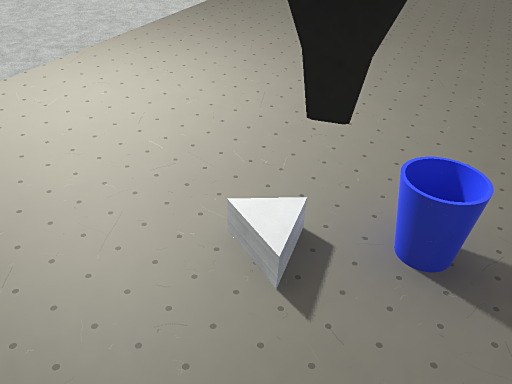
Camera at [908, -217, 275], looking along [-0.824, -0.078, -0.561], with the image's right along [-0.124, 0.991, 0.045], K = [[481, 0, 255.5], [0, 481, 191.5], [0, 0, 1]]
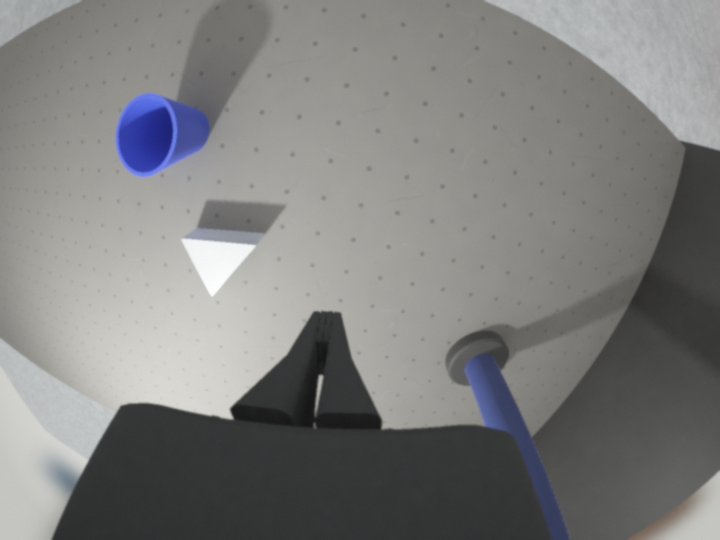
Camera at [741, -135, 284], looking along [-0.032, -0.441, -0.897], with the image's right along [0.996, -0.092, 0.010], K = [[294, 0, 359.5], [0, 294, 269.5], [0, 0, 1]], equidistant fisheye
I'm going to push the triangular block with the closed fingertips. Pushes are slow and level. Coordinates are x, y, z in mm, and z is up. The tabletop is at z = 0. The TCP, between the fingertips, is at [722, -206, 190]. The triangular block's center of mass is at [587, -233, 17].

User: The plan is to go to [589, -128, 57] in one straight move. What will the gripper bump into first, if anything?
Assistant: The cup
